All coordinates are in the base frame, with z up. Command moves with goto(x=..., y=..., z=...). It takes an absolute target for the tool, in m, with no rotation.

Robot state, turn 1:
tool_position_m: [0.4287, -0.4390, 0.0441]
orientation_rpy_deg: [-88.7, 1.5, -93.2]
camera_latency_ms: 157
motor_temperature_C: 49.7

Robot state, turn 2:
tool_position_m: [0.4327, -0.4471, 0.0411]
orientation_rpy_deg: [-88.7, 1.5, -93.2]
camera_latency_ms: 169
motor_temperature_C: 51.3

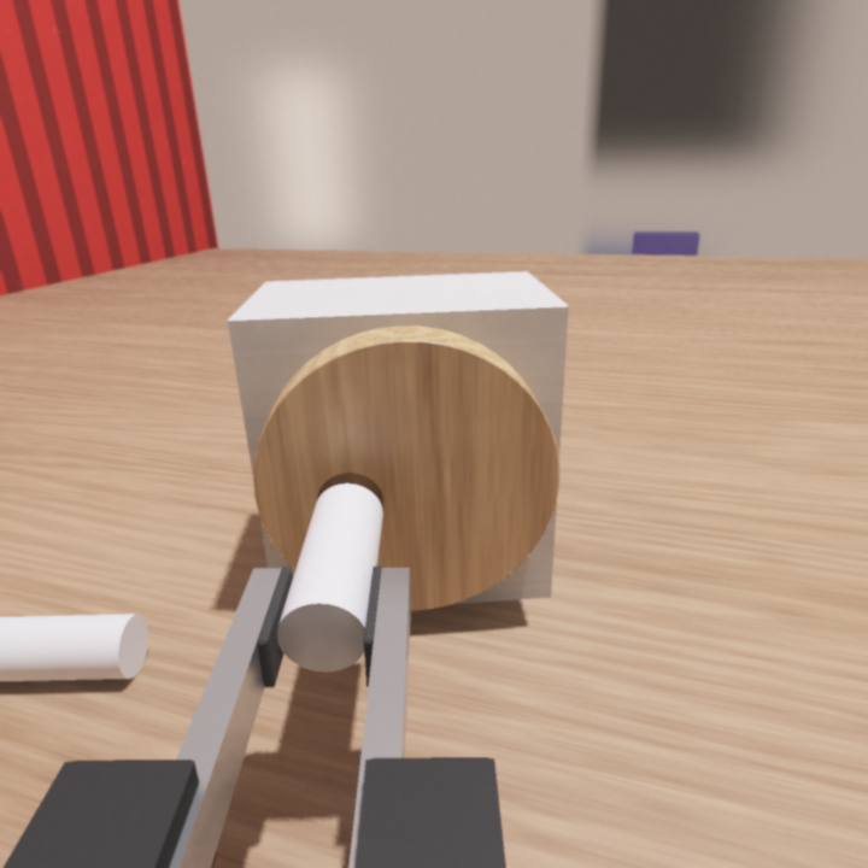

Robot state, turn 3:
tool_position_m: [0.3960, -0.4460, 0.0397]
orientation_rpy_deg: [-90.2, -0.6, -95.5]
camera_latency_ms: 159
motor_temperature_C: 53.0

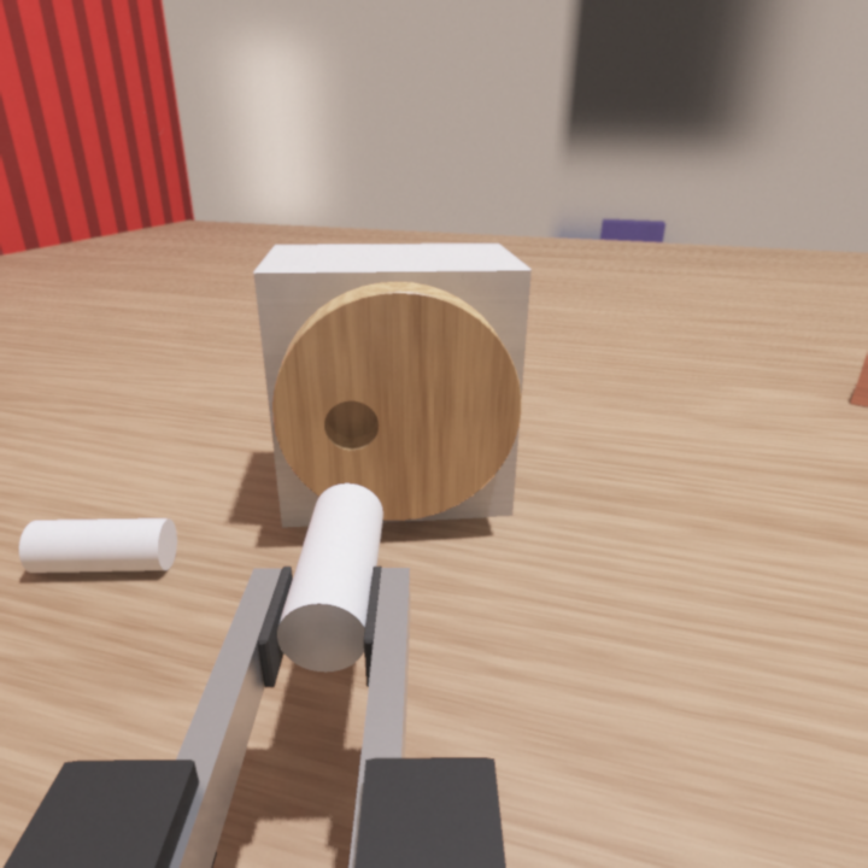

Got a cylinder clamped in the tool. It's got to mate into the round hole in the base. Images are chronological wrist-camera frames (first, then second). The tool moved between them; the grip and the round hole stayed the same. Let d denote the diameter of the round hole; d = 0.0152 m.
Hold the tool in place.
goto(x=0.3960, y=-0.4460, z=0.0397)
